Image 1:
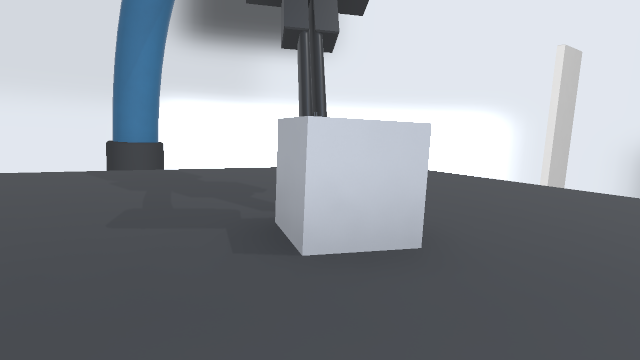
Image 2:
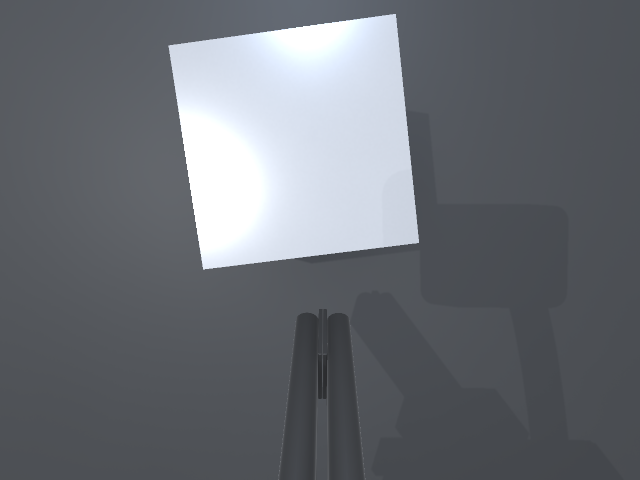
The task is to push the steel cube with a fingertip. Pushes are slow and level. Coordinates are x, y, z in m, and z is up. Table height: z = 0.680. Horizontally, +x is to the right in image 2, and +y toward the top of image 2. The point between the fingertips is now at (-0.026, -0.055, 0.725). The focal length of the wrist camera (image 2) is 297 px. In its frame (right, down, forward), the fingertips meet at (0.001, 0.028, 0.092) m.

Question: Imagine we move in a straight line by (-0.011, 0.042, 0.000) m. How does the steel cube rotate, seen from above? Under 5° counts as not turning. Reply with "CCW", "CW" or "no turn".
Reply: CW

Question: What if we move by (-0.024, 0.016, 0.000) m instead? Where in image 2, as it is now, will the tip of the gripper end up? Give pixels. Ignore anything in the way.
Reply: (244, 280)

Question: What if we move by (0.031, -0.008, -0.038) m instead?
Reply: (393, 317)

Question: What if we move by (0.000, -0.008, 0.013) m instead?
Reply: (322, 379)

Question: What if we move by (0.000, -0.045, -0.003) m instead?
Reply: (322, 460)

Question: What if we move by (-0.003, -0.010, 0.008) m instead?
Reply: (312, 375)

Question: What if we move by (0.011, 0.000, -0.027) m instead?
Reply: (350, 305)

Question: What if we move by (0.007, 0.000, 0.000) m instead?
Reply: (344, 331)
